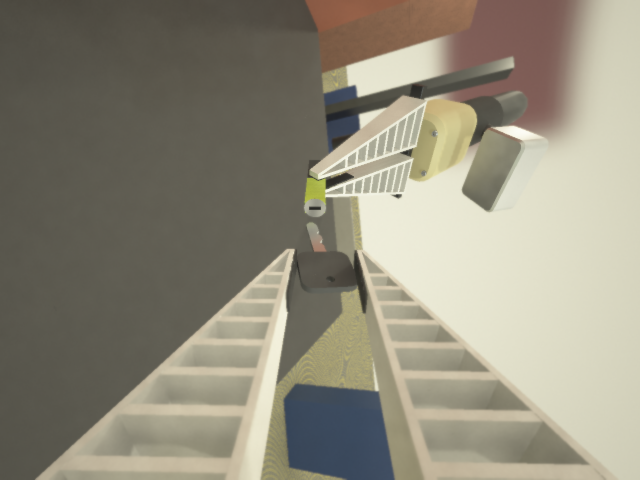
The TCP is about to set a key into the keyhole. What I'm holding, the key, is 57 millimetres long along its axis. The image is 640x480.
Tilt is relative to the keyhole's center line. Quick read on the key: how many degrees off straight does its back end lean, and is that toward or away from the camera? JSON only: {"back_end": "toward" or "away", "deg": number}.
{"back_end": "toward", "deg": 6}

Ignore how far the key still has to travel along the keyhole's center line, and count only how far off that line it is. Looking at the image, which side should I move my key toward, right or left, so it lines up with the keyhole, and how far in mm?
Right, 2 mm

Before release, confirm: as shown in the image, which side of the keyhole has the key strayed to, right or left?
Left

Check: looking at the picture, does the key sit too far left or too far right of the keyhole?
Too far left

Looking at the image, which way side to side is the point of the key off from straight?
Left

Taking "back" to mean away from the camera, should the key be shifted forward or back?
forward
